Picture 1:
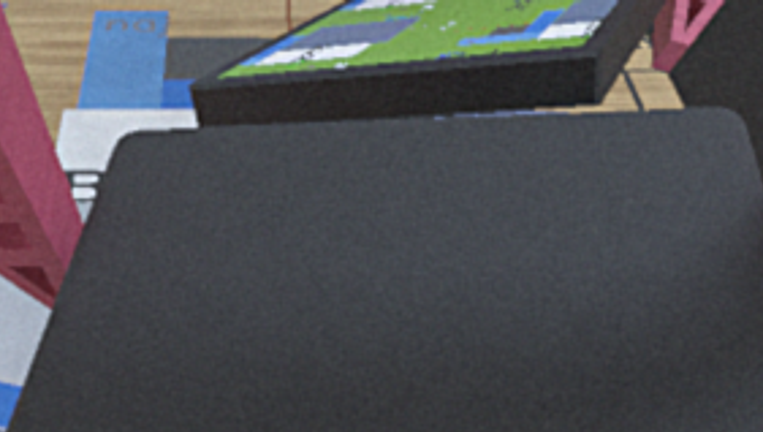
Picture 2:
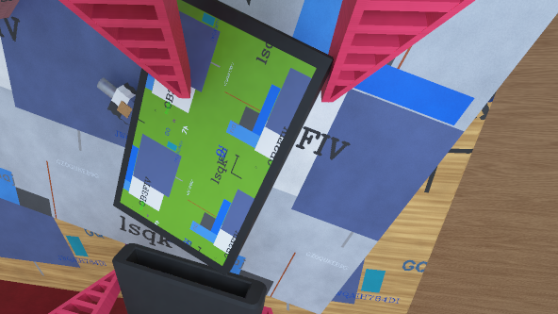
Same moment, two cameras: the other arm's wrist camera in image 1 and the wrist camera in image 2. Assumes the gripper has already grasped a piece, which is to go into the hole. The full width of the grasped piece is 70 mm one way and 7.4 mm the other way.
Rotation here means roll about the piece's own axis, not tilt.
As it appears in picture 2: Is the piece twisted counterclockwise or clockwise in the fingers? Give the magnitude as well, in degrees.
Clockwise, 22°
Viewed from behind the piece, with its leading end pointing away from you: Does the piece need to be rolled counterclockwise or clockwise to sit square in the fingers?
Counterclockwise
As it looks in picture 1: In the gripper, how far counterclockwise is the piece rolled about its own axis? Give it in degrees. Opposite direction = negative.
22
